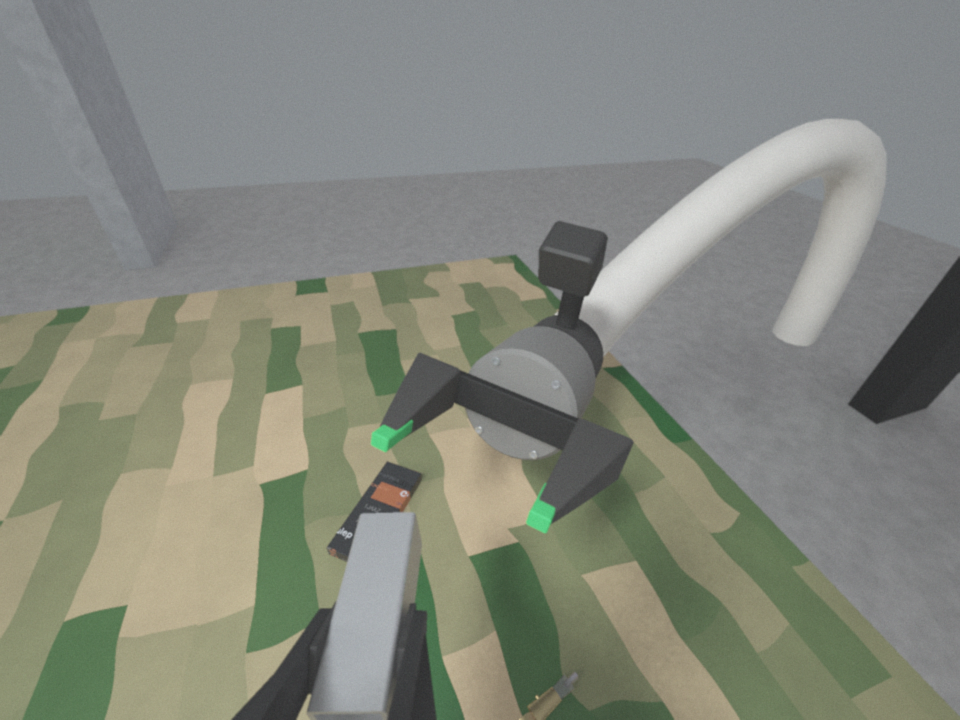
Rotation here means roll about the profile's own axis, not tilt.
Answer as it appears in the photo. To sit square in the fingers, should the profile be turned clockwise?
yes
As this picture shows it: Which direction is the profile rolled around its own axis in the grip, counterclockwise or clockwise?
counterclockwise
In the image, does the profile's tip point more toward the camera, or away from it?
away
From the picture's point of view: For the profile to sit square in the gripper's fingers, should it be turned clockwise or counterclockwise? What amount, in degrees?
5° clockwise
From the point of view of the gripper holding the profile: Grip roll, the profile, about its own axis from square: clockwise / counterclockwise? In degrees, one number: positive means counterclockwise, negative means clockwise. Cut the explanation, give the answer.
5
